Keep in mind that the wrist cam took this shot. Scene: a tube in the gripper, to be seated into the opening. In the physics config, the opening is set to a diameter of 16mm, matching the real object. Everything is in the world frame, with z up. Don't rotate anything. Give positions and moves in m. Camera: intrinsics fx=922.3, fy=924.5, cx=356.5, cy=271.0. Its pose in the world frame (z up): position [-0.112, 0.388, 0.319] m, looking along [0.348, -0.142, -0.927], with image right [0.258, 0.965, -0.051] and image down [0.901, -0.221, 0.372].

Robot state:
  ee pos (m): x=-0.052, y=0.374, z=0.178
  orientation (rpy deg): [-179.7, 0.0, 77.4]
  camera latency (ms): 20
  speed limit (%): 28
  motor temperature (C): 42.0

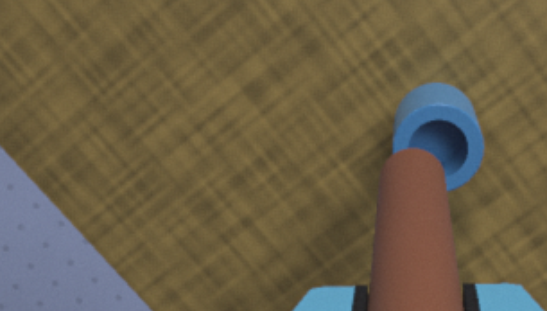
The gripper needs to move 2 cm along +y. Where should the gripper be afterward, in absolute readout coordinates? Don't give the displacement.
x=-0.052, y=0.394, z=0.178
